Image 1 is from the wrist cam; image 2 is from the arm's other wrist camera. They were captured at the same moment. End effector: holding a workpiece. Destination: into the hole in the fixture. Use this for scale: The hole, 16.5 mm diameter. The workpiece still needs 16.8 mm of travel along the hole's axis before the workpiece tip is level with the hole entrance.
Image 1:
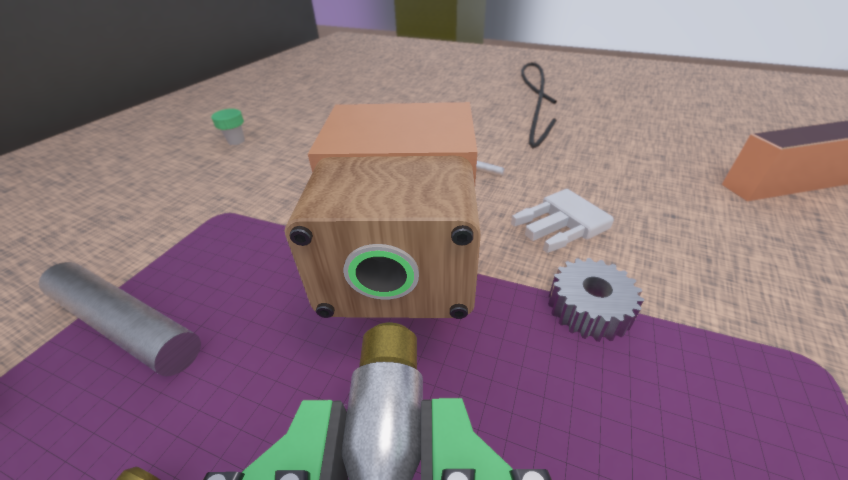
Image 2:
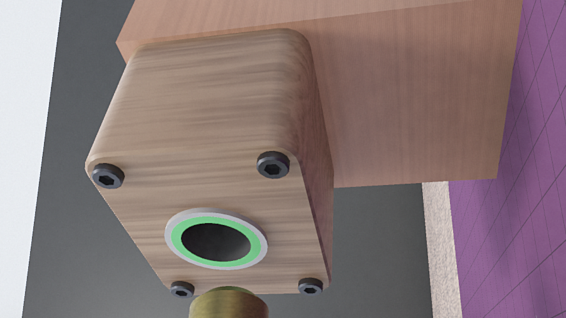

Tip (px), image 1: (390, 332)
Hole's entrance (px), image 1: (381, 274)
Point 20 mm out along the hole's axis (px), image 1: (372, 326)
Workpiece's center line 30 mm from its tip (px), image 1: (382, 443)
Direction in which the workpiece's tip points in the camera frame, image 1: [0.00, -0.72, 0.70]
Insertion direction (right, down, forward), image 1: [0.03, -0.65, 0.76]
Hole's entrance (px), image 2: (216, 243)
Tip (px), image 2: (230, 300)
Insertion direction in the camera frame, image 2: [0.08, -0.75, 0.66]
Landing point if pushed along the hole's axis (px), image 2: (241, 231)
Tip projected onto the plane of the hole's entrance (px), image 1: (395, 289)
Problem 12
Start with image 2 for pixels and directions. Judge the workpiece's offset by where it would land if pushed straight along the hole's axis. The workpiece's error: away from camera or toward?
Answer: Toward the camera.
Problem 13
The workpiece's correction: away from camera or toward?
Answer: Away from the camera.
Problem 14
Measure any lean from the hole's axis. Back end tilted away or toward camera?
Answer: toward
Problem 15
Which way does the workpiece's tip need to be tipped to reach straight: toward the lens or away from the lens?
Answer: Toward the lens, by 3°.
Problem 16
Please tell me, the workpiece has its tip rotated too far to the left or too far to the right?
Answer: Too far to the left.
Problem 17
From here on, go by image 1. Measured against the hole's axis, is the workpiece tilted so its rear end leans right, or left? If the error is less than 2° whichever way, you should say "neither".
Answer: Right
